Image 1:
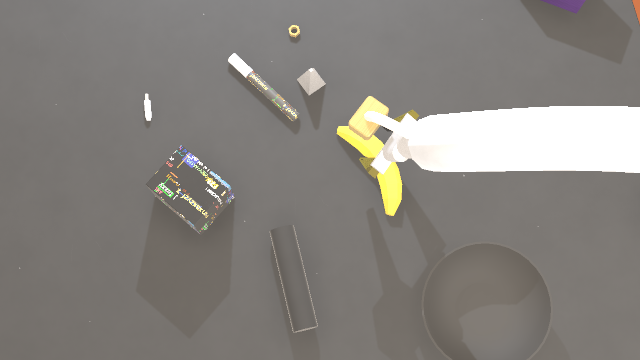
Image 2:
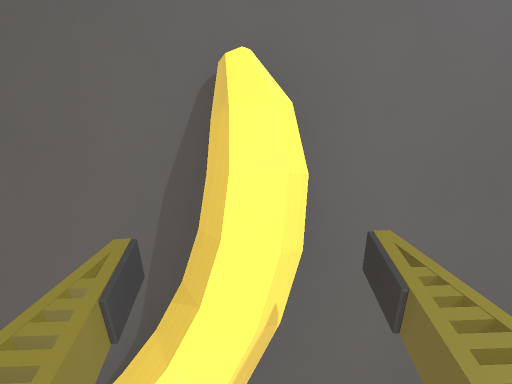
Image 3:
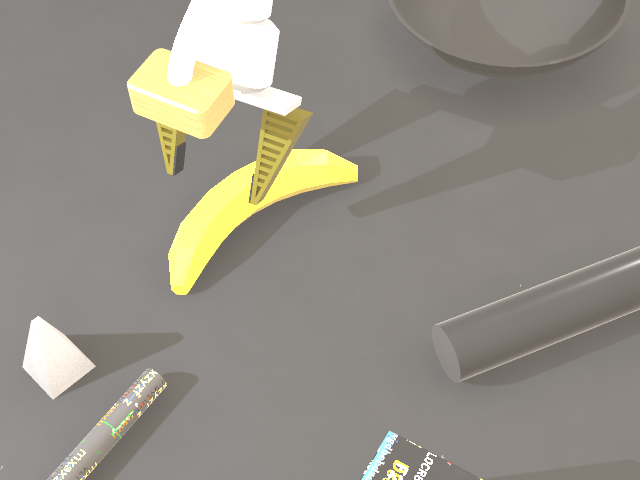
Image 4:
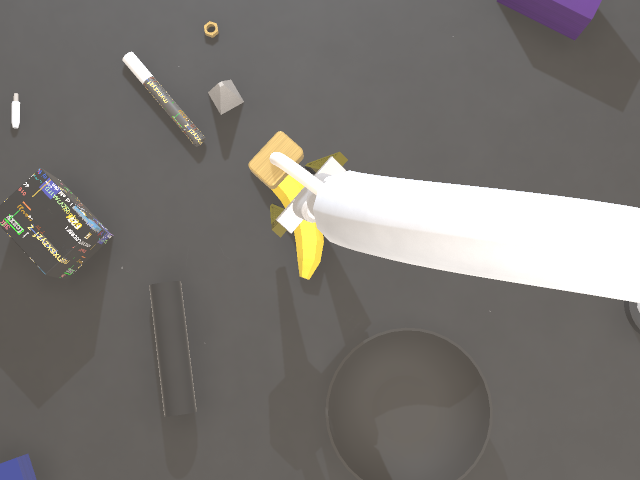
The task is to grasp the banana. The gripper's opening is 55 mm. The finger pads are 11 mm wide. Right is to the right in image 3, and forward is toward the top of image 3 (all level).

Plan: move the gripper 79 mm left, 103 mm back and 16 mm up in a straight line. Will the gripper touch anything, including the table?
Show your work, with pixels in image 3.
Path of the gripper's tip: (215, 186) to (64, 305)
Height above the table: 41 mm to 57 mm
Nothing is in the way.
Answer: No
